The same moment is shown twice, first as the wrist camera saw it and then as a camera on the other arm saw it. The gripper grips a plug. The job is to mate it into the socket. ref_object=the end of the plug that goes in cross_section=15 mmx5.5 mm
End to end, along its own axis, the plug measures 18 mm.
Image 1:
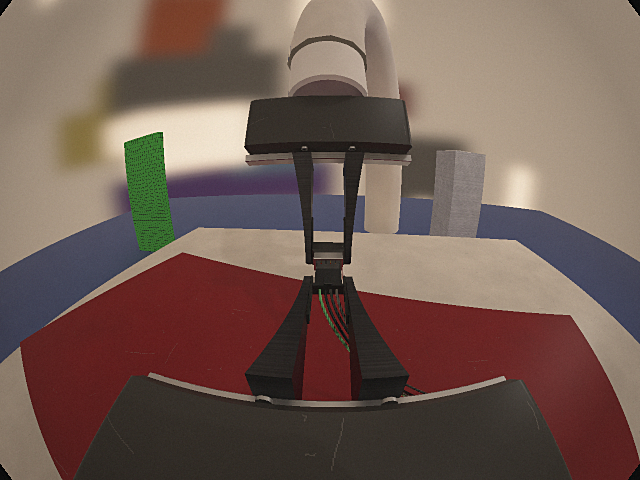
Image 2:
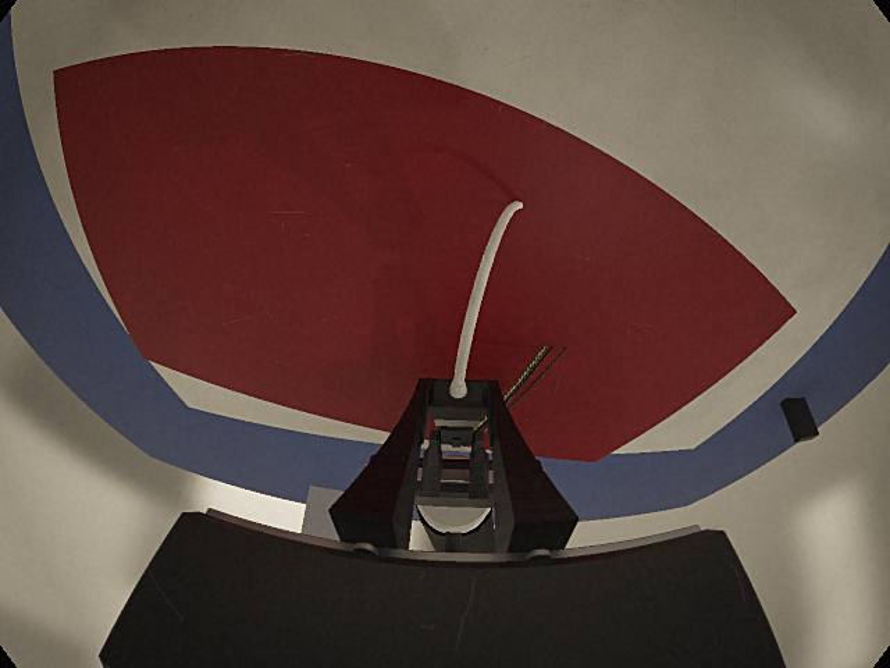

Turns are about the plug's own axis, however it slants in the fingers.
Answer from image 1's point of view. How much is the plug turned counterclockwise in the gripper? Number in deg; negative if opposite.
0

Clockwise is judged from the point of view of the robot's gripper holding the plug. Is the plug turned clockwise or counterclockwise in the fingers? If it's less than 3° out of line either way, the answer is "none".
none
